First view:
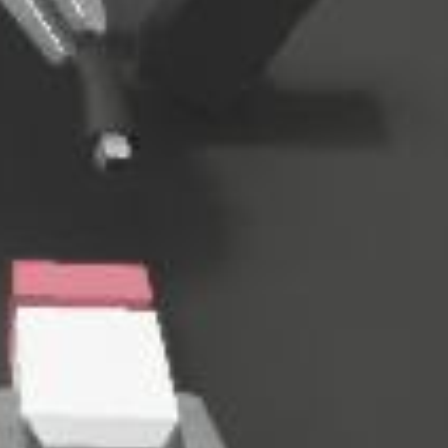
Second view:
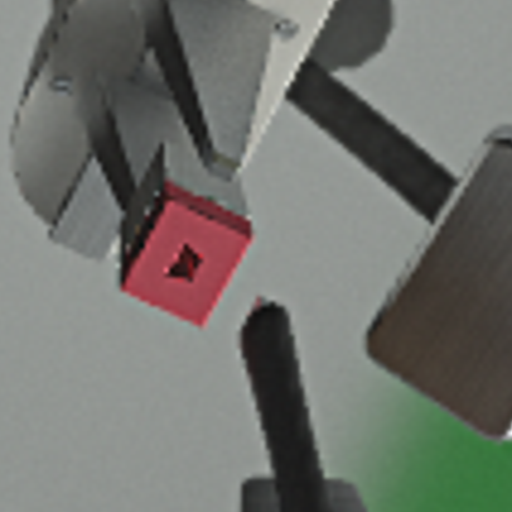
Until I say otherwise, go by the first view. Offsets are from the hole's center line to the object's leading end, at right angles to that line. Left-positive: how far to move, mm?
9 mm
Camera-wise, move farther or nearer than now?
Farther
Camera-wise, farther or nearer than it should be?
Nearer
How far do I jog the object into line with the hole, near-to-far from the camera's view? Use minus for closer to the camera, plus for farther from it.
+3 mm
